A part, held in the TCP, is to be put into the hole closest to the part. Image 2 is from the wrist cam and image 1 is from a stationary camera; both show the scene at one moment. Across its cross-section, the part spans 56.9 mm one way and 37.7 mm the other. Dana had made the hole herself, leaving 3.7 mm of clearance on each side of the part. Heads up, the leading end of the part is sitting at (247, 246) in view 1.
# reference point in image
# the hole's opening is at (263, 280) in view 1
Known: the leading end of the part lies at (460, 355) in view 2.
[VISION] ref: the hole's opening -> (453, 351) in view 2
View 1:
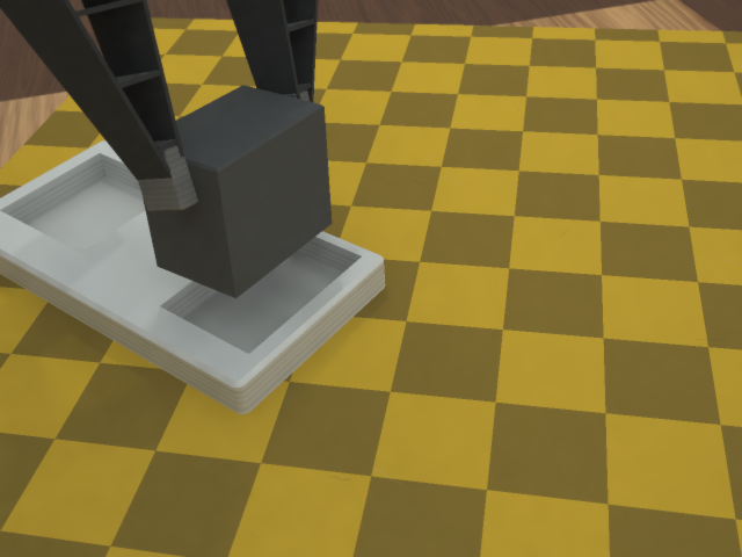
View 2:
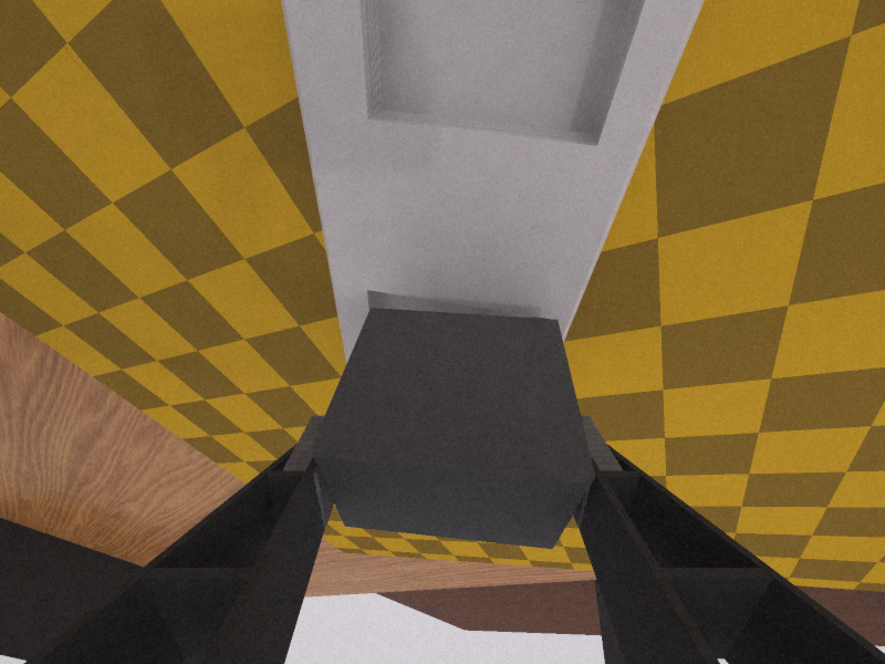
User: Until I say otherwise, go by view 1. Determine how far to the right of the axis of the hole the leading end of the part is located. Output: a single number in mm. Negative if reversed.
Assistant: -3.5
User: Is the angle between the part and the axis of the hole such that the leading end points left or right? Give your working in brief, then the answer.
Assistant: Leading end at (247, 246)
50 mm back along its center line: (231, 124)
If it were straight, that would be at (226, 129)
The difference has a component of 6.0 px right
At about 2.95 px/mm, that's 6.0 / 2.95 = 2.0 mm
Its back end leans asin(2.0 / 50) = 2° that way, so its leading end points left
So: Left
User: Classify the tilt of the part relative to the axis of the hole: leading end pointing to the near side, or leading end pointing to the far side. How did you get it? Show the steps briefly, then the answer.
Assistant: Leading end at (247, 246)
50 mm back along its center line: (231, 124)
If it were straight, that would be at (226, 129)
The difference has a component of 4.8 px to the far side
At about 1.43 px/mm, that's 4.8 / 1.43 = 3.4 mm
Its back end leans asin(3.4 / 50) = 4° that way, so its leading end points to the near side
So: Near side
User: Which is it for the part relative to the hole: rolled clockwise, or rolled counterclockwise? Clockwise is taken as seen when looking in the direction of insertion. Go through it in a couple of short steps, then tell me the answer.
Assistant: Across its leading end, its midline runs from (212, 233) to (285, 260)
Matched to the hole, that would run from (214, 232) to (283, 261)
So it's rolled about 4° counterclockwise
So: Counterclockwise
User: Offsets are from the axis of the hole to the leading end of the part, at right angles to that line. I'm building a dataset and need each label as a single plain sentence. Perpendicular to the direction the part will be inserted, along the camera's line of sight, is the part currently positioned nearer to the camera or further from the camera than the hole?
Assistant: It is positioned further from the camera.
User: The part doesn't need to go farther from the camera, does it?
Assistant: No, it doesn't.
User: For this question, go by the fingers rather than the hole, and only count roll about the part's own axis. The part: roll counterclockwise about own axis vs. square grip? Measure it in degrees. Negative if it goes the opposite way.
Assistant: 0
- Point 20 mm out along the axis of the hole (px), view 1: (255, 238)
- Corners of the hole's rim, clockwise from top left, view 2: (367, 290), (554, 319), (524, 402), (375, 375)
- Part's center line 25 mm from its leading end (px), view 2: (455, 416)
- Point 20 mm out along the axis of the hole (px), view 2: (444, 392)
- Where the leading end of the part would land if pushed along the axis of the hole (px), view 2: (464, 335)
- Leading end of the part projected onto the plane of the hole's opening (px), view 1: (251, 267)
